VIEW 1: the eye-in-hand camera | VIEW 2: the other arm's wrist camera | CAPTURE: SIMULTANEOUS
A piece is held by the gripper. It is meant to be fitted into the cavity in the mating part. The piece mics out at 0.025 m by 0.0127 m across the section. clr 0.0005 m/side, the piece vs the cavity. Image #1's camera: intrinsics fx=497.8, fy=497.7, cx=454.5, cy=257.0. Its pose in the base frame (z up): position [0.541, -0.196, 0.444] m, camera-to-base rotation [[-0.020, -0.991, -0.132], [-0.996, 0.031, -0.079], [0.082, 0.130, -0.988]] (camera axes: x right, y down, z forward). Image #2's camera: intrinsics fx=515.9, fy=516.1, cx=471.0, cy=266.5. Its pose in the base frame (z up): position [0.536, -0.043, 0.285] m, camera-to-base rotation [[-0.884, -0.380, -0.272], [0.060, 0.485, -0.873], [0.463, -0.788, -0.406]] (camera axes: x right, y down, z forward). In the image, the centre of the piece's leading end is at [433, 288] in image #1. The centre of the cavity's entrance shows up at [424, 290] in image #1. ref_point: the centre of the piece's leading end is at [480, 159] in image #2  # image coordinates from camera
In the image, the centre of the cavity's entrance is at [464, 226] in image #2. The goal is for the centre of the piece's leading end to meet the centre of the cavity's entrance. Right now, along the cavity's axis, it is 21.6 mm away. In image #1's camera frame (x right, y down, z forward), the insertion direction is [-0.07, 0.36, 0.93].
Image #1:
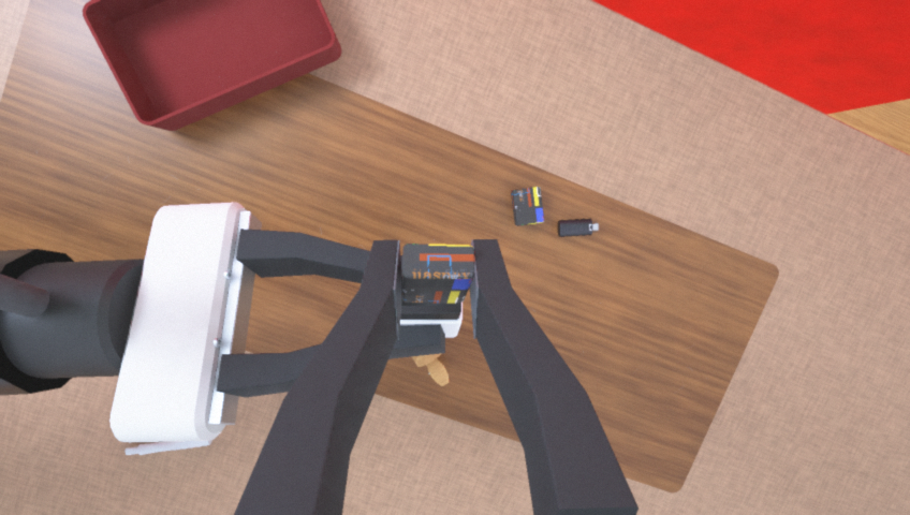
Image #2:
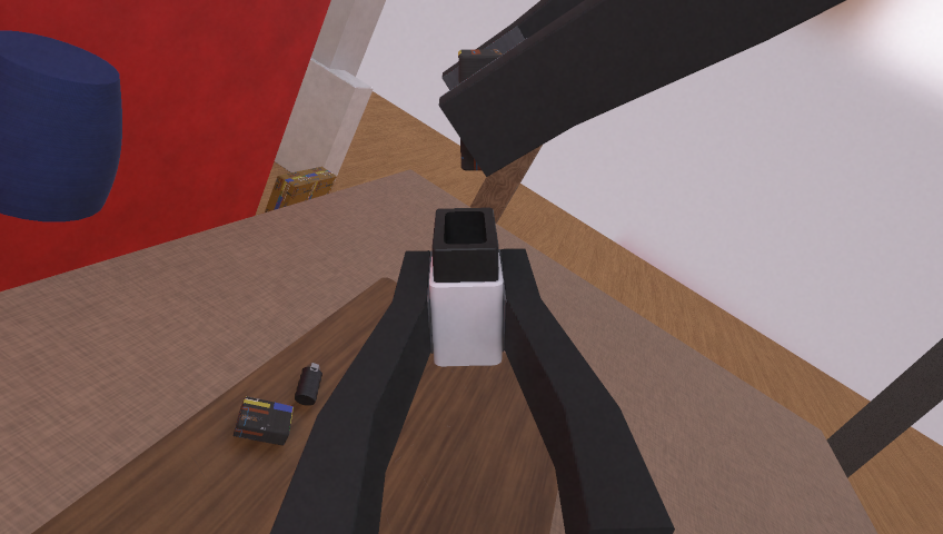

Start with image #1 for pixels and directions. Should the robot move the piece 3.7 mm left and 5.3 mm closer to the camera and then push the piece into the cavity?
No. That move goes the wrong way. Tilt the piece's rear end 2.2 degrees left, pivoting on its leading end. Move the piece 3.7 mm left and 5.3 mm farther from the camera. Then guide it straight in.
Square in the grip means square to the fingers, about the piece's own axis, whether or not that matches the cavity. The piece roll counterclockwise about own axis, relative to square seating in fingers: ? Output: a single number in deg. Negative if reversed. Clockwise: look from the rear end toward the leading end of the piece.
0.0
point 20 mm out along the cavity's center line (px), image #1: [424, 276]
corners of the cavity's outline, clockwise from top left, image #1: [395, 276], [453, 276], [453, 305], [394, 305]
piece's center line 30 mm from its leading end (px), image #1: [438, 262]
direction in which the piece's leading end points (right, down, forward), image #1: [-0.10, 0.36, 0.93]
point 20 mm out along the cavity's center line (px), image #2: [463, 168]
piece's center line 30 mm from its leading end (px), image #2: [480, 58]
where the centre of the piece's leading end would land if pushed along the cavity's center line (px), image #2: [481, 222]
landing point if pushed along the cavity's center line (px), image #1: [431, 302]
